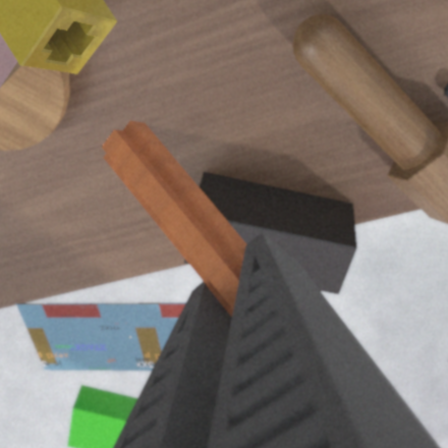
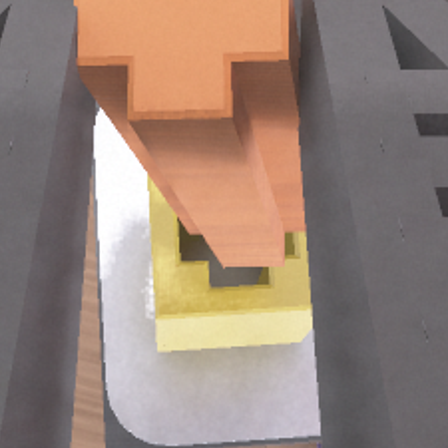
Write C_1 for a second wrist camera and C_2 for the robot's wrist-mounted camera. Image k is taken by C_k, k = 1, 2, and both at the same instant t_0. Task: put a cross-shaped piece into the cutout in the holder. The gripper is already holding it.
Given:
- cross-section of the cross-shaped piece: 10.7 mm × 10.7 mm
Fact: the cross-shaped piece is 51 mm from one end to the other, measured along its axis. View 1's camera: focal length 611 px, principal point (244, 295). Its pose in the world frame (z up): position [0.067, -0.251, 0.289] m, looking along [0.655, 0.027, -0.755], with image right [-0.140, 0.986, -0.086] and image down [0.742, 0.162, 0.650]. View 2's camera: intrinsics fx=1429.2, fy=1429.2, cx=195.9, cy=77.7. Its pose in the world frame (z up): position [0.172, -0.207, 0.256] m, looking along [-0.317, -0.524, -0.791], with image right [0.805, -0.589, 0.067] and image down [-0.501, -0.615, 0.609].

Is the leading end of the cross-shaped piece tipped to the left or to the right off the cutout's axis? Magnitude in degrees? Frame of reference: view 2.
Right, 8°
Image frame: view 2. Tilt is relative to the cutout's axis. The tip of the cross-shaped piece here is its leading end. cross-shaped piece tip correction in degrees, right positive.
-8
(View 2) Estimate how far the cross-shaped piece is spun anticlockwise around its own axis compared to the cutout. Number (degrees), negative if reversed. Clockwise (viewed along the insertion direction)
-4
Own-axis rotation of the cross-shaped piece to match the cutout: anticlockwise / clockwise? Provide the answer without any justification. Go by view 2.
Anticlockwise
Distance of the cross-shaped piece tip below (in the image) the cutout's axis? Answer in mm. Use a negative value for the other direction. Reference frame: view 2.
+3.0
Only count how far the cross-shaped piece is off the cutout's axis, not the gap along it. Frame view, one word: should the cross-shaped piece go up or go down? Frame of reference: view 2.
up
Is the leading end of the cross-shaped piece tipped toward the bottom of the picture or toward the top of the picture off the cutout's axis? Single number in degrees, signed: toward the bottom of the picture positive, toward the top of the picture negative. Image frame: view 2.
-1
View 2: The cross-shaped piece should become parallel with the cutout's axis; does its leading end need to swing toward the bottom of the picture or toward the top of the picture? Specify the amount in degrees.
Down, 1°
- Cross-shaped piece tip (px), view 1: (123, 139)
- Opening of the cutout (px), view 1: (70, 44)
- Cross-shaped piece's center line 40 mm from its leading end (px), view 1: (236, 277)
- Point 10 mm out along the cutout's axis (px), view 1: (92, 78)
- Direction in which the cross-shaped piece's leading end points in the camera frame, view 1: [-0.62, -0.76, 0.19]
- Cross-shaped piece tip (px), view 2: (254, 203)
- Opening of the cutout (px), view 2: (235, 228)
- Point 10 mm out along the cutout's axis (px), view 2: (240, 208)
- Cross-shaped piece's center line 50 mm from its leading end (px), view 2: (181, 18)
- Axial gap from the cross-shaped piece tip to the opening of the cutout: 27.1 mm
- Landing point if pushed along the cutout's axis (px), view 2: (238, 257)
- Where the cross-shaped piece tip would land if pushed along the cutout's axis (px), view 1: (60, 42)
